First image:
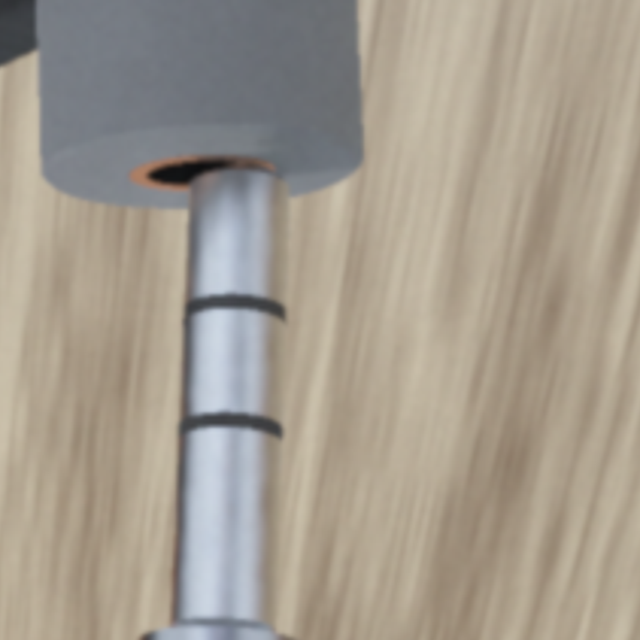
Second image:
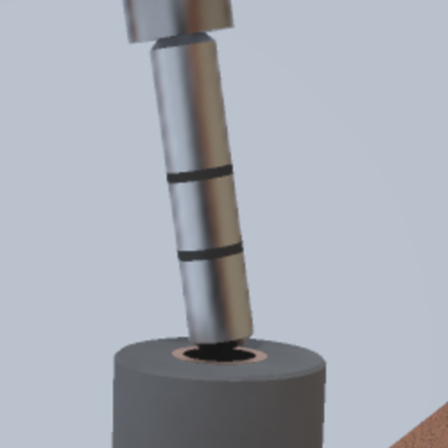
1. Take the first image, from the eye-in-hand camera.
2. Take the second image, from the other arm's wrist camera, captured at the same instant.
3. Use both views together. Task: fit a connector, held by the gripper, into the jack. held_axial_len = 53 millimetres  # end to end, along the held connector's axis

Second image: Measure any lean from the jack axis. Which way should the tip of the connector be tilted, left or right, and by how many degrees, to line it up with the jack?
Left, 9 degrees
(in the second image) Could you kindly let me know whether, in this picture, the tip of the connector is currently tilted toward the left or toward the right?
The tip is tilted toward the right.
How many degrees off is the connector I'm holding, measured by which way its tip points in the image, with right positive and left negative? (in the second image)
9°
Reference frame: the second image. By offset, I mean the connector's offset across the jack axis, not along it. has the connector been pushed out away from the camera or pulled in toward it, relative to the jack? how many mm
pushed out away from the camera, 2.5 mm
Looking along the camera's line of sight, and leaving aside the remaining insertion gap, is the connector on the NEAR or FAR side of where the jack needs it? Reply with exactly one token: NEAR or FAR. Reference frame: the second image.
FAR
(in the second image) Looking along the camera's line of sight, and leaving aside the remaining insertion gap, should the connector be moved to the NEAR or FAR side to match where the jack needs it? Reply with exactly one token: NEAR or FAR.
NEAR
